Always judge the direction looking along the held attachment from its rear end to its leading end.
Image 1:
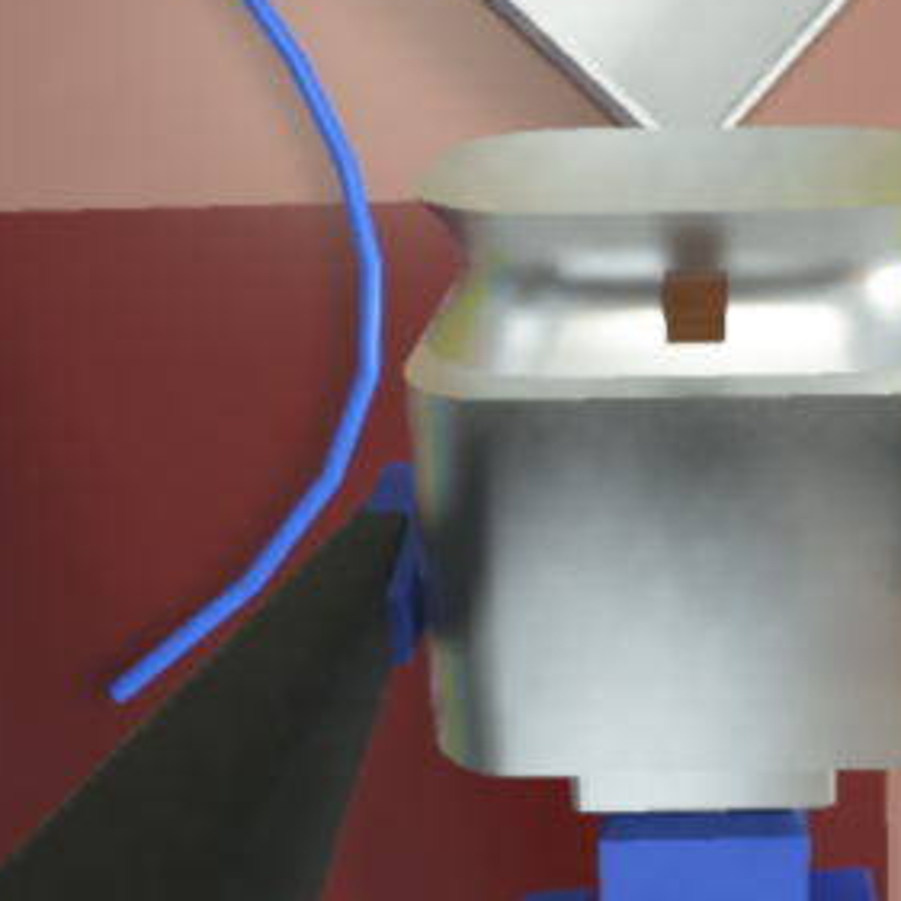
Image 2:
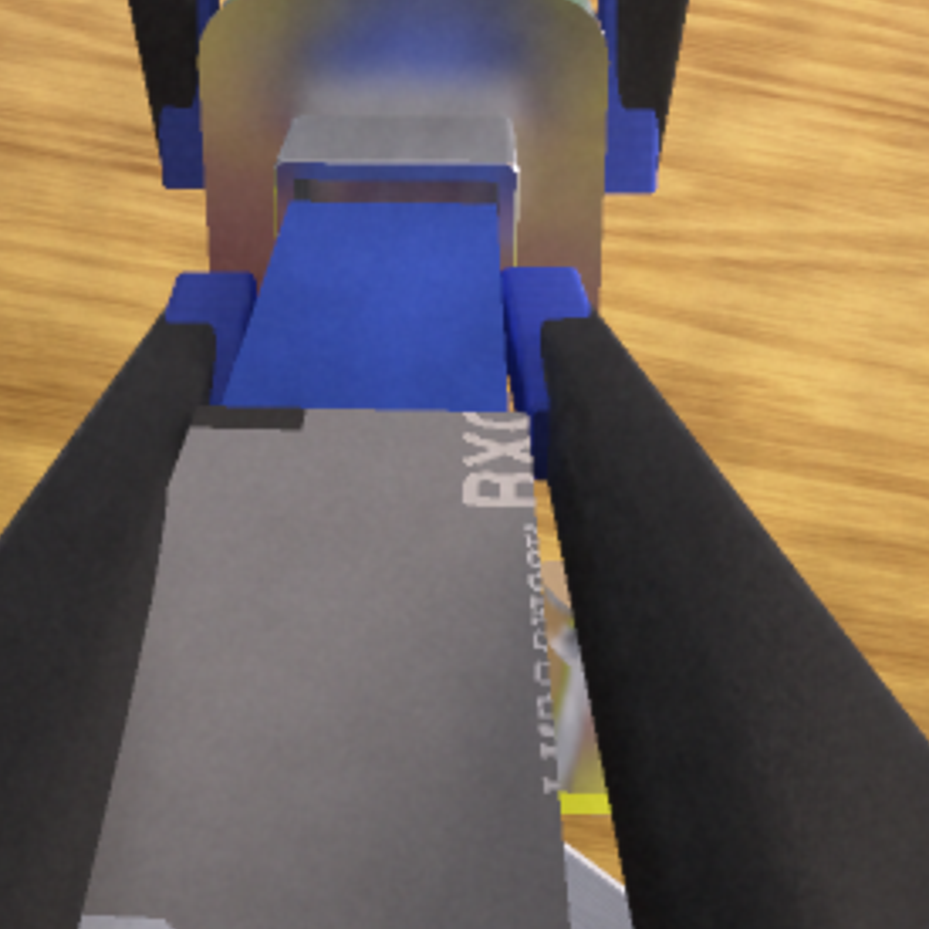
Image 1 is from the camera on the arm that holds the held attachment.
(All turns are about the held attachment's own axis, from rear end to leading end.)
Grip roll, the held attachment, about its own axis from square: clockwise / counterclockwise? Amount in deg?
0°
